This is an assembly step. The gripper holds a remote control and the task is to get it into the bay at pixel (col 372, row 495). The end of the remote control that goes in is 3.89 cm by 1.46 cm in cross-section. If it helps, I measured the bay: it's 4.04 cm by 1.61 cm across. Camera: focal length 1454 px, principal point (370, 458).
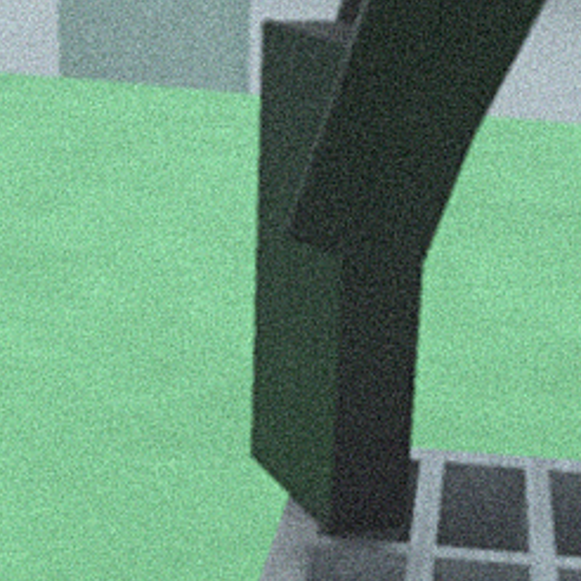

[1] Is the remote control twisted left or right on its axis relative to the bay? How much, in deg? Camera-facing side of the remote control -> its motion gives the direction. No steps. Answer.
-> 29.3 deg right
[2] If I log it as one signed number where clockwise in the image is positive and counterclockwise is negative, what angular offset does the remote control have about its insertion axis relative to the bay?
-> -29.3°
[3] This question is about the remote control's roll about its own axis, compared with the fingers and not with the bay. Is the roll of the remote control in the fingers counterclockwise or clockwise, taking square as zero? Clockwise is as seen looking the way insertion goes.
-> Counterclockwise
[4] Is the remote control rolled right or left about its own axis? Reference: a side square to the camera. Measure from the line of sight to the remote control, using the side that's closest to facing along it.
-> Right
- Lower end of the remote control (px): (324, 491)
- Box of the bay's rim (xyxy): [316, 452, 421, 543]
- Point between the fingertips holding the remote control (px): (341, 228)
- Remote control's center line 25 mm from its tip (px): (330, 361)
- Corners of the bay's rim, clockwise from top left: (340, 452), (421, 459), (409, 543), (316, 536)
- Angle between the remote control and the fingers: 17.8 deg
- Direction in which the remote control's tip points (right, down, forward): [-0.05, 0.93, 0.36]
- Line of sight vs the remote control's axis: 67.5 deg
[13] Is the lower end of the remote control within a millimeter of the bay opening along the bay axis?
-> Yes
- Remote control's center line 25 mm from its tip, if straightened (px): (330, 361)
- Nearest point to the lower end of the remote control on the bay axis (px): (372, 494)
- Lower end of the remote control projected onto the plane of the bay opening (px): (324, 492)
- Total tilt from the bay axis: 0.0 deg
